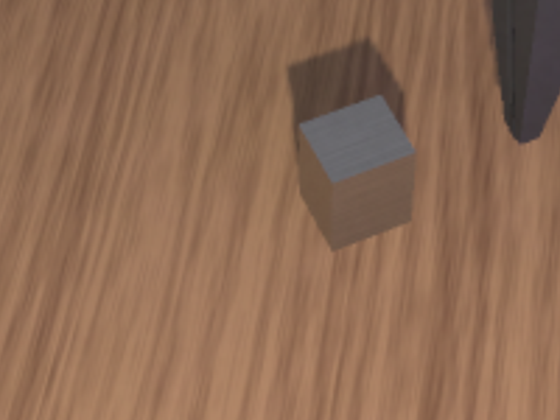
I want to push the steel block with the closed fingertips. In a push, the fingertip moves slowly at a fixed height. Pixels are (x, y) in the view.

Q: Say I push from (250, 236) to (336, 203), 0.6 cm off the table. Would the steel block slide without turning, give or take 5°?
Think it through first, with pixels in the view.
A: In the view, it goes mostly right.
The center of mass is at (356, 174). Projected to the push's height, it's at (355, 195).
The push's line passes through the center of mass.
Pushing right, through the center of mass, slides it with almost no turn.
Answer: Yes.
